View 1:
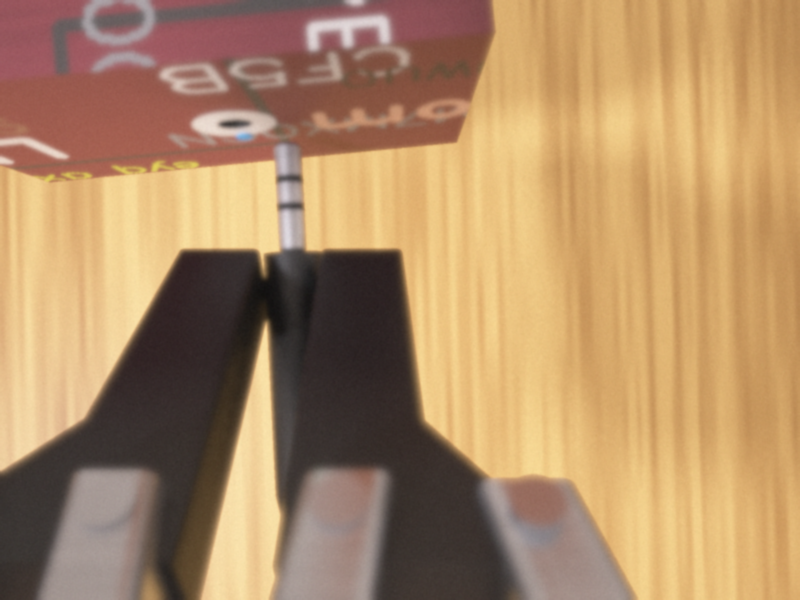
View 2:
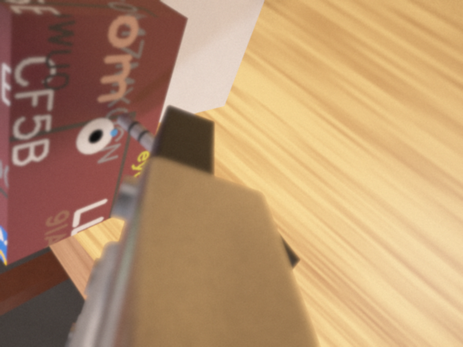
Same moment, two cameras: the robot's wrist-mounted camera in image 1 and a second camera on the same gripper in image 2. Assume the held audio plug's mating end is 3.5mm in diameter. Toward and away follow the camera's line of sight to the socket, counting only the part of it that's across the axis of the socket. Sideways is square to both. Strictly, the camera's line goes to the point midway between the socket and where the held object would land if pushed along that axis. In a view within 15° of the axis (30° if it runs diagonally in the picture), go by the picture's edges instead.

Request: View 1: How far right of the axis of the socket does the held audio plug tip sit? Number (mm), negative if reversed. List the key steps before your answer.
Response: Tip at (287, 144), socket at (234, 123)
Gap along the axis ≈ 1.7 mm
Pushed straight in, it lands at (286, 131)
Its miss has a component of 50.6 px right
Scale that way ≈ 8.18 px/mm
Offset = 50.6 / 8.18 = 6.2 mm
=> 6.2
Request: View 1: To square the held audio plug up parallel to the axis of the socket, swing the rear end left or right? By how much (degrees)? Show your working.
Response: Tip at (287, 144)
30 mm back along its center line: (299, 377)
If it were straight, that would be at (309, 376)
The difference has a component of 10.5 px left
At about 7.89 px/mm, that's 10.5 / 7.89 = 1.3 mm
Its rear end leans asin(1.3 / 30) = 2° that way, so its tip points right
=> Right, 2 degrees
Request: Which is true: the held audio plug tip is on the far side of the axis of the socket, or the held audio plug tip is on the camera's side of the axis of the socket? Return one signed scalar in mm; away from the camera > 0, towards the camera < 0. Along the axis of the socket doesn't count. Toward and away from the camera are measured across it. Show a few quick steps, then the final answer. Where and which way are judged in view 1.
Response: View 1: tip at (287, 144), socket at (234, 123)
View 2: tip at (122, 117), socket at (95, 136)
Let g be the gap along the axis, d the offset away from view 1's camera, and s the offset to the right in view 1
s ≈ 6.2 mm
In view 1 it looks 2.7 mm out along the axis: 0.96 g + 0.28 d - 0.01 s = 2.7
In view 2 it looks -7.4 mm across the axis (down is positive): -0.58 d - 0.81 s = -7.4
Solving: g = 1.7 mm, d = 4.1 mm
=> 4.1
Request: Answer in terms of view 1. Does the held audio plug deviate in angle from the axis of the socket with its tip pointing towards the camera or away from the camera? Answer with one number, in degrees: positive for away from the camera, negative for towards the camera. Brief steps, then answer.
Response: If it were straight, the held audio plug would be seen about 76° from end-on
It's seen about 77° from end-on
Its rear end leans 77 - 76 = 1° away from the camera, so its tip points towards the camera
=> -1
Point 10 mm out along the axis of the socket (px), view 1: (242, 206)
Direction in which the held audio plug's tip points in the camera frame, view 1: [-0.05, -1.00, 0.00]
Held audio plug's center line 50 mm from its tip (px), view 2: (284, 262)
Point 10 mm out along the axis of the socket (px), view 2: (122, 160)
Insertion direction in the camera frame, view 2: [-0.73, -0.58, 0.35]
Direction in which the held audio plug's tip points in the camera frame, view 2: [-0.72, -0.61, 0.32]
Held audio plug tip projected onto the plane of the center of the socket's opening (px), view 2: (117, 113)
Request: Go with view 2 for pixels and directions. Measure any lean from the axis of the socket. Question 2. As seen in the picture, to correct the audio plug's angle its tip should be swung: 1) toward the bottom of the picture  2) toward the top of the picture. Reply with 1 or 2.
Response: 1
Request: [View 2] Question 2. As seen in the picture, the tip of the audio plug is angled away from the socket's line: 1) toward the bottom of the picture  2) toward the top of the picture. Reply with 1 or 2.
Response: 2
